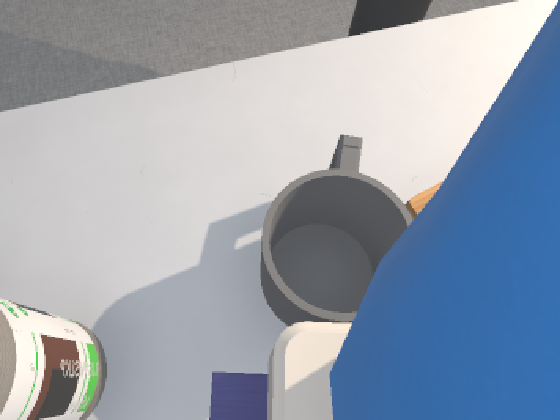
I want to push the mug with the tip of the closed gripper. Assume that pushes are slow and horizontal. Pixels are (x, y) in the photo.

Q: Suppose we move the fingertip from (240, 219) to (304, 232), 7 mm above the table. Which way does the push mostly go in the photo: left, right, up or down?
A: right

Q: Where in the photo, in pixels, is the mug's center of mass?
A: (327, 252)

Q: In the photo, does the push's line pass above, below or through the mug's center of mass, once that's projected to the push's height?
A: Above it

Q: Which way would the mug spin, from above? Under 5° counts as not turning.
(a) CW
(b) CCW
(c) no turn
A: a
